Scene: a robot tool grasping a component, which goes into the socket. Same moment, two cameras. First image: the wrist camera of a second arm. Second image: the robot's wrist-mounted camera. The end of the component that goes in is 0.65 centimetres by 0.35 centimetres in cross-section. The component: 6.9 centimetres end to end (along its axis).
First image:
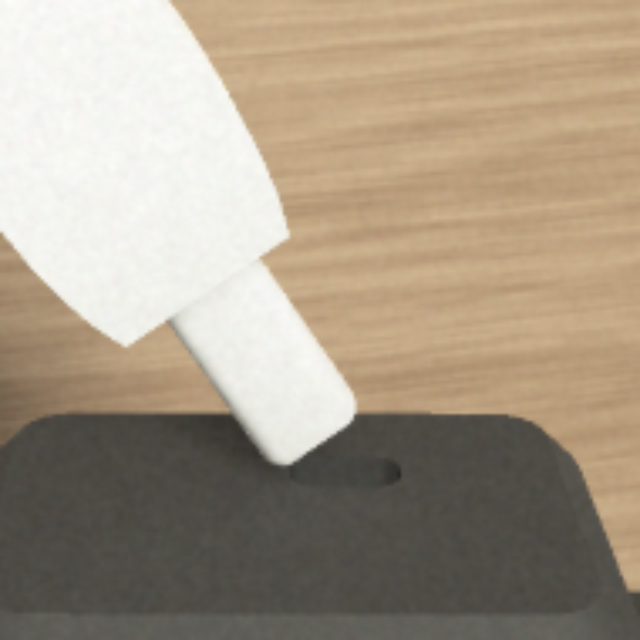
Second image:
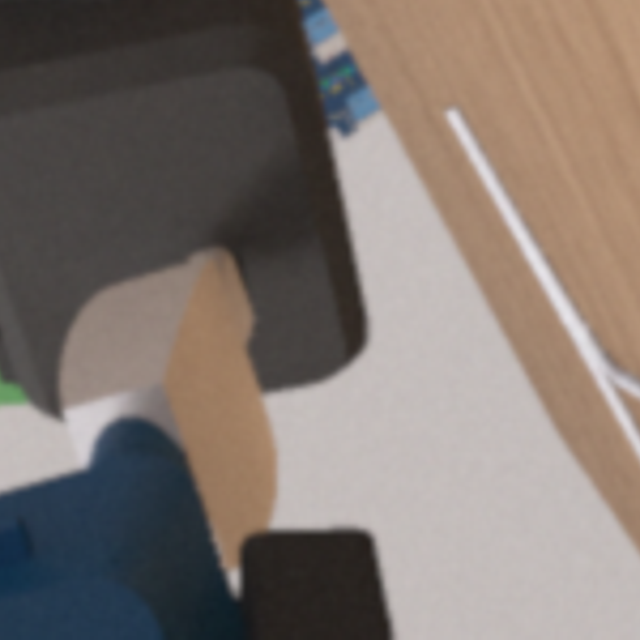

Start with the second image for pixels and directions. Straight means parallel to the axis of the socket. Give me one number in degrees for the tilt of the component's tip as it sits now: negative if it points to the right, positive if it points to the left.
-9°

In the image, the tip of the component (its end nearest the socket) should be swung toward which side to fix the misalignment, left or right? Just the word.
left

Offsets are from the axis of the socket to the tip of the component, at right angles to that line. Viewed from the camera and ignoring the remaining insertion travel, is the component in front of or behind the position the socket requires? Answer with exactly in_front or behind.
in_front

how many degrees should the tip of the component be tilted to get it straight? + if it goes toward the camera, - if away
+32°

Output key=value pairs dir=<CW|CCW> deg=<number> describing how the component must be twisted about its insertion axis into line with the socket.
dir=CW deg=9

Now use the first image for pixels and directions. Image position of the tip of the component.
(313, 432)

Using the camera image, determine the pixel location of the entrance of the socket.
(344, 471)

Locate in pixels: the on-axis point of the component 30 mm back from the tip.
(37, 38)

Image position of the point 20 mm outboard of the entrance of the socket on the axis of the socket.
(346, 152)

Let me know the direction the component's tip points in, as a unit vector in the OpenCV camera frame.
[0.53, 0.82, 0.22]

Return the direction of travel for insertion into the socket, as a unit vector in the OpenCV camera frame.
[0.00, 0.99, 0.14]

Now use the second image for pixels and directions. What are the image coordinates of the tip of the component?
(221, 290)

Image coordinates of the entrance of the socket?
(220, 282)

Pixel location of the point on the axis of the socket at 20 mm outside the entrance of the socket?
(251, 516)

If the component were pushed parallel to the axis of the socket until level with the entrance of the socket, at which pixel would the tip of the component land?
(218, 264)

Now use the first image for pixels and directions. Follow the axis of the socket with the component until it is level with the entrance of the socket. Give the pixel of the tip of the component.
(313, 470)

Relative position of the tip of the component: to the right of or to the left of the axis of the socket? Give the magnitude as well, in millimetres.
Left, 1.9 mm

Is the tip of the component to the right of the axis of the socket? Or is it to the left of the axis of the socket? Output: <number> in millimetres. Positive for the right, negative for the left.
-1.9
